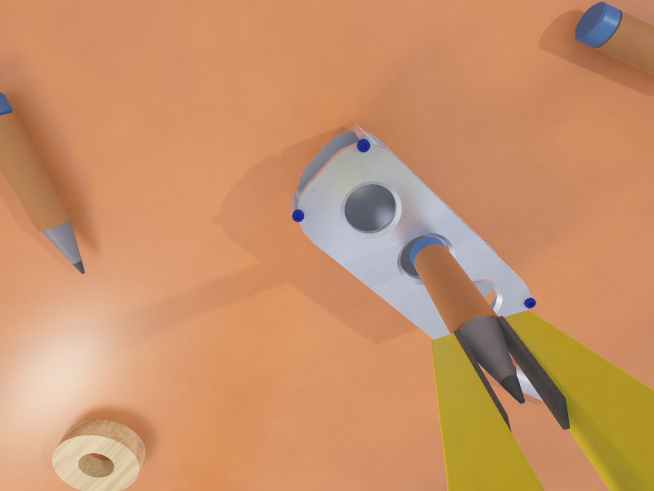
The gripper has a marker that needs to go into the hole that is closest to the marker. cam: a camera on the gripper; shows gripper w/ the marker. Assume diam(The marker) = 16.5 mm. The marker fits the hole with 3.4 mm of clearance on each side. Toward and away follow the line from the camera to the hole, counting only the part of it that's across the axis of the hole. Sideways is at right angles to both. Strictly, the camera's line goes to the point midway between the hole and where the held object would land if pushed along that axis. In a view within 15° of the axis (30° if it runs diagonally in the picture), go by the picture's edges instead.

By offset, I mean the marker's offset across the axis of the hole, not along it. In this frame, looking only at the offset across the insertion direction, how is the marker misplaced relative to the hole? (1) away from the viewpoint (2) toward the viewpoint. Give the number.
2
